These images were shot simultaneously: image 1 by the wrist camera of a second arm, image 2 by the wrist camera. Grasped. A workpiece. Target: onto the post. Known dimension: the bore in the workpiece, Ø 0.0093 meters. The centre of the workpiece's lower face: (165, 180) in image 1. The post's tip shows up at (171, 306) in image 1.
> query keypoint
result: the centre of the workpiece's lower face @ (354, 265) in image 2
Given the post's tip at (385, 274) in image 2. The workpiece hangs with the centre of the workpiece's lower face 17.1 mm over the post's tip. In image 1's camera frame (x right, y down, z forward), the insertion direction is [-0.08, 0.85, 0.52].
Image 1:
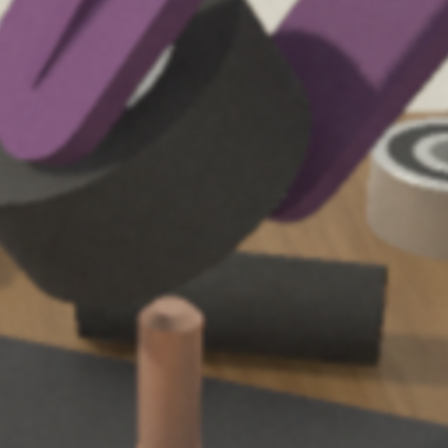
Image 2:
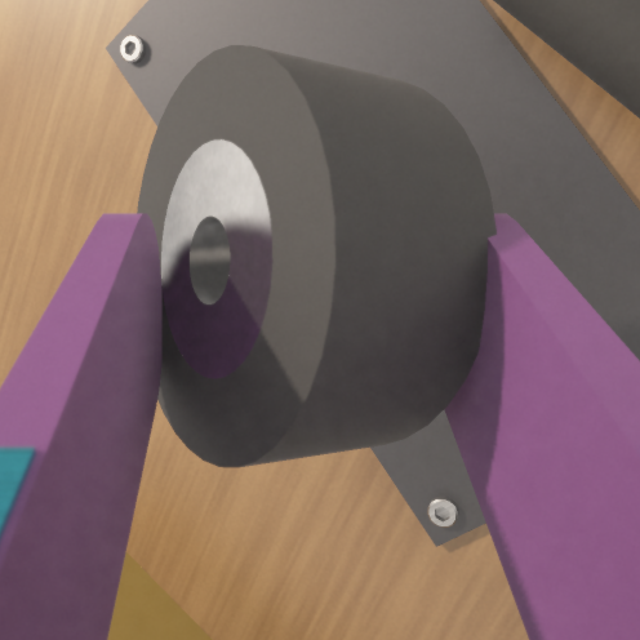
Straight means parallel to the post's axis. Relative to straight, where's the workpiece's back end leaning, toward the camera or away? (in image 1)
It's leaning toward the camera.

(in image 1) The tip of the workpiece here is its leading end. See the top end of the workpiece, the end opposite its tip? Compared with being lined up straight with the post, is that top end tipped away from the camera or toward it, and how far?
Toward the camera, 17 degrees.

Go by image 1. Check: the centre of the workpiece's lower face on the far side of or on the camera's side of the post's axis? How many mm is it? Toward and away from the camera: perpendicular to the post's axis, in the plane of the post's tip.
2.3 mm to the far side
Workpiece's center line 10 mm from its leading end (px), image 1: (125, 127)
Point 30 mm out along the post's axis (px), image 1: (175, 93)
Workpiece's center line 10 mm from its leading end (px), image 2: (286, 262)
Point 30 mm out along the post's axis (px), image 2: (316, 297)
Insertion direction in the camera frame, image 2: [0.41, -0.13, 0.90]
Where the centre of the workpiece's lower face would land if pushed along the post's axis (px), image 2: (388, 256)
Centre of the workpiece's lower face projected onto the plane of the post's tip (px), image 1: (162, 298)

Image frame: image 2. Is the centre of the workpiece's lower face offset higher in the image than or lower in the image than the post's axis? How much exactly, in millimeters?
2.5 mm higher

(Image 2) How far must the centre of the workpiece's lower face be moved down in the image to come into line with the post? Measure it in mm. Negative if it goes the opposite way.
2.5
